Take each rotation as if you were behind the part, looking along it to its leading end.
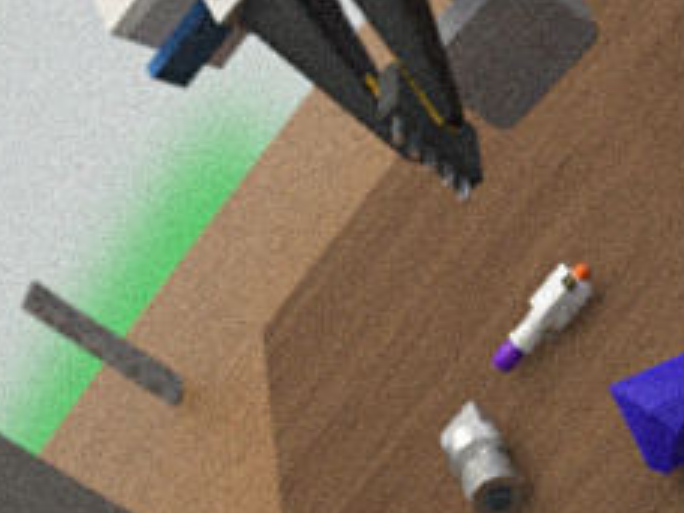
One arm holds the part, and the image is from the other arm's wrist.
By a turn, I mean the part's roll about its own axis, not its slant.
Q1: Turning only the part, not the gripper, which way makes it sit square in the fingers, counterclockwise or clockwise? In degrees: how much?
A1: 6° clockwise

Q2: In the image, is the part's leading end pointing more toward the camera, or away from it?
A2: toward

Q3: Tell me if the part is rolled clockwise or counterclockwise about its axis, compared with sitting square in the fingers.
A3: counterclockwise
